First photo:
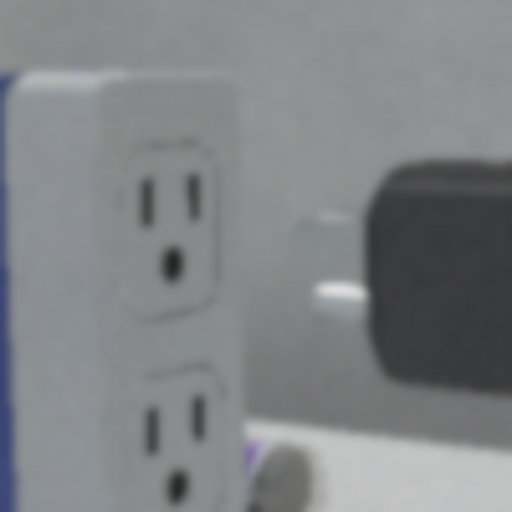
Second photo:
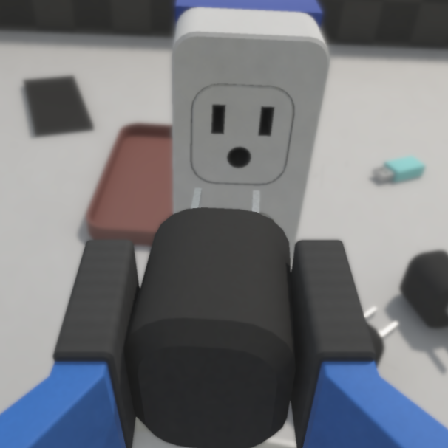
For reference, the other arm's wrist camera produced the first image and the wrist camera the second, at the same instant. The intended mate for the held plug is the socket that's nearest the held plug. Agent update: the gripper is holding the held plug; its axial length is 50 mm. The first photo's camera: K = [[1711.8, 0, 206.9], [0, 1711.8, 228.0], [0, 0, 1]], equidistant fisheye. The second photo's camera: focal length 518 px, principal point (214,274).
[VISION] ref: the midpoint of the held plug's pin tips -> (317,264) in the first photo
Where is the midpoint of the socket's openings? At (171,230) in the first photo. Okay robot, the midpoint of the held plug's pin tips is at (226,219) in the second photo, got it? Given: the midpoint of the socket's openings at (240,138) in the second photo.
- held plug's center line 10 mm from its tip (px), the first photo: (369,267)
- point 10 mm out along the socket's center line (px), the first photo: (219,232)
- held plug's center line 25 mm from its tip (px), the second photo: (218,294)
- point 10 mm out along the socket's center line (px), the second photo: (242,156)
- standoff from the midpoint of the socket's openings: 32.3 mm
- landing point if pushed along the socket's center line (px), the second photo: (224,149)
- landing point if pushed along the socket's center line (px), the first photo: (156,253)
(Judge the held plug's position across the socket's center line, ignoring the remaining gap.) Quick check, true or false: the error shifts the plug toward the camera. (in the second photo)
False
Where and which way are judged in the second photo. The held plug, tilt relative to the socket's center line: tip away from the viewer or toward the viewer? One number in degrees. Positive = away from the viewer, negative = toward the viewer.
1
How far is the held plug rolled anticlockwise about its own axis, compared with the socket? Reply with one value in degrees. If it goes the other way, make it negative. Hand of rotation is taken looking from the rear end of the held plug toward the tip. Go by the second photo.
3
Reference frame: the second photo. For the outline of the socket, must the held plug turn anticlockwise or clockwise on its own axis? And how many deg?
clockwise, 3°
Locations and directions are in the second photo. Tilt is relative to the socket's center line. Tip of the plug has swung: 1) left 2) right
2
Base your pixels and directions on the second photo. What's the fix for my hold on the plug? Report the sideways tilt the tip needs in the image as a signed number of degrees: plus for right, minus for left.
-4°
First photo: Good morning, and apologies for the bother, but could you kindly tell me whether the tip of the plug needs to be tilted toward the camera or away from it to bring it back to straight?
Toward
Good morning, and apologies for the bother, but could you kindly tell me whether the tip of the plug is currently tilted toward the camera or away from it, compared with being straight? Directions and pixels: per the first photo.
Away
